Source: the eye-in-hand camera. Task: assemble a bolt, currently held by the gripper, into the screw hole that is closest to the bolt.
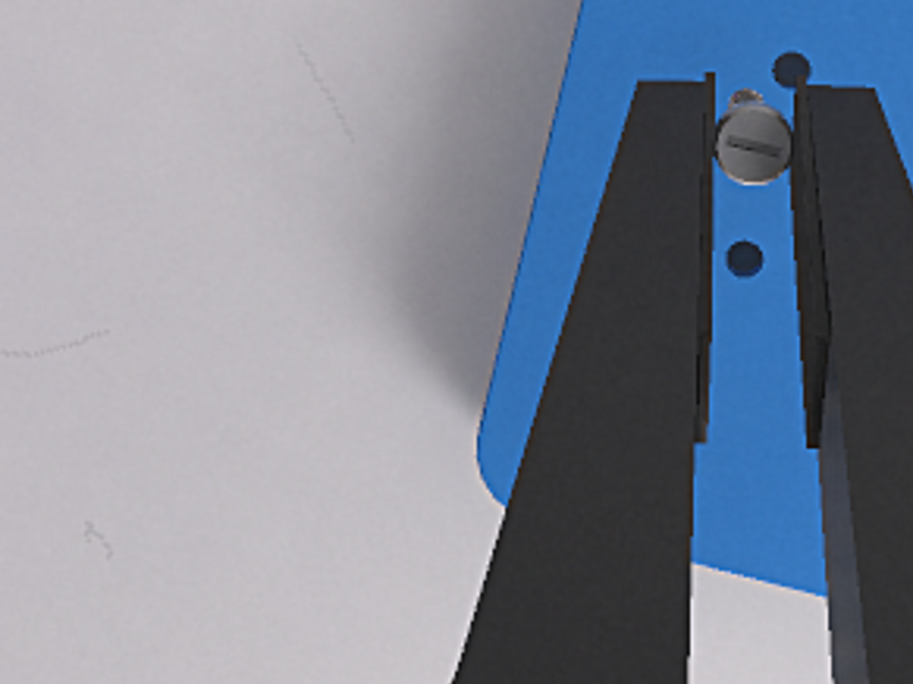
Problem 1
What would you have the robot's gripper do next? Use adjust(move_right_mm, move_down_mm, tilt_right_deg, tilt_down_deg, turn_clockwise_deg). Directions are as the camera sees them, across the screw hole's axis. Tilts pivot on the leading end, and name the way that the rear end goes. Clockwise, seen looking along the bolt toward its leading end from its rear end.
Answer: adjust(6.2, -0.3, 0, 0, 0)
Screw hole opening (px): (791, 70)
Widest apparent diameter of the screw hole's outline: 39 px
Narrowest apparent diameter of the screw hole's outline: 38 px
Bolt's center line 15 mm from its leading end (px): (751, 133)
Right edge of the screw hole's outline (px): (811, 70)
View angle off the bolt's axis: 11 degrees
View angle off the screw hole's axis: 10 degrees
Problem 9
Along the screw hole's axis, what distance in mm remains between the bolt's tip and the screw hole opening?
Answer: Hard to tell from nearly end-on: about 19 to 37 mm. A look from the side would settle it.
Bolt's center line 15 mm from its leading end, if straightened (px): (750, 134)
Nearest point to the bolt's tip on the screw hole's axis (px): (804, 103)
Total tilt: 0 degrees
